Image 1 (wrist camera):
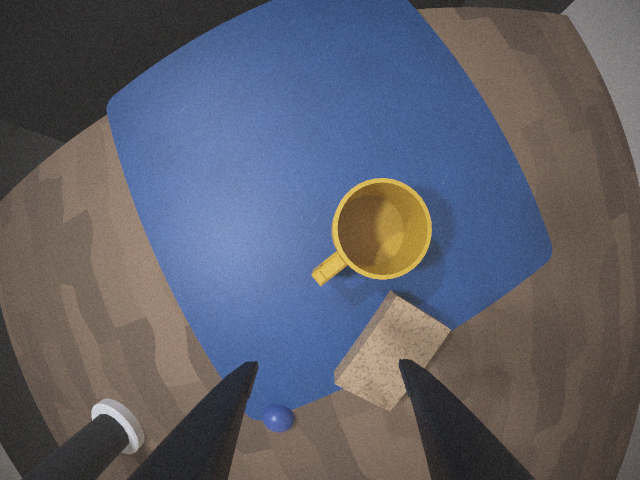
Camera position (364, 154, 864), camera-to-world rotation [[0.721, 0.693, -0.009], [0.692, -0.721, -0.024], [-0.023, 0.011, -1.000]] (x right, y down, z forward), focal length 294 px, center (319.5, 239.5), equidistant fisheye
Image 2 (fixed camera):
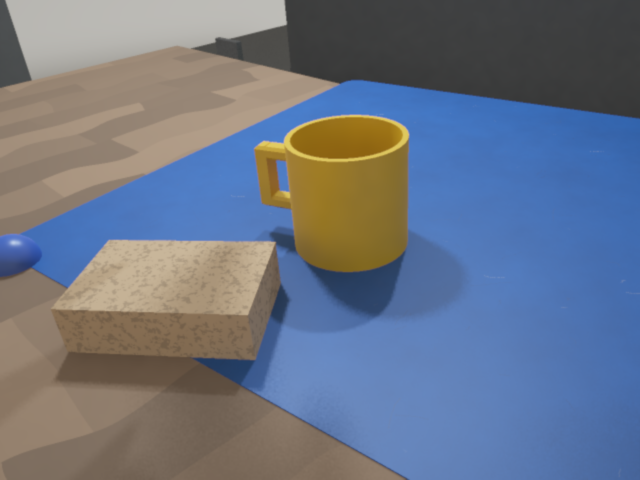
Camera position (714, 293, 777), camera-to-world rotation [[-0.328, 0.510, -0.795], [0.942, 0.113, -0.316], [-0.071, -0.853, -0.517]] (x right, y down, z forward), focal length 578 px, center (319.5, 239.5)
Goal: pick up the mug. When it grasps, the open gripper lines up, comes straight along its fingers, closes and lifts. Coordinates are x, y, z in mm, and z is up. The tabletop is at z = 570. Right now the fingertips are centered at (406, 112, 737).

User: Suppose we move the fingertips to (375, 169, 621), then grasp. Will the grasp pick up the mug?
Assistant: Yes

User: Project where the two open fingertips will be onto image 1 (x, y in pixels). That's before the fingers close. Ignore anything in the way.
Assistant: (308, 233) and (387, 232)

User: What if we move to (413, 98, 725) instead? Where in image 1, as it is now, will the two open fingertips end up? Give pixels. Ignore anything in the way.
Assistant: (256, 379) and (383, 378)

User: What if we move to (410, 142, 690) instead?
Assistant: (312, 304) and (419, 301)

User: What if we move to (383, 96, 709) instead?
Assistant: (221, 333) and (337, 335)

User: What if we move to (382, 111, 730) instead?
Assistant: (226, 325) and (361, 326)

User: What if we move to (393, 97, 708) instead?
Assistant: (236, 343) and (351, 344)

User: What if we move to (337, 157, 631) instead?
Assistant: (263, 211) and (346, 209)

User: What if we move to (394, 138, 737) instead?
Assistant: (275, 310) and (421, 306)

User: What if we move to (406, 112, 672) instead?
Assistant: (279, 324) and (376, 323)
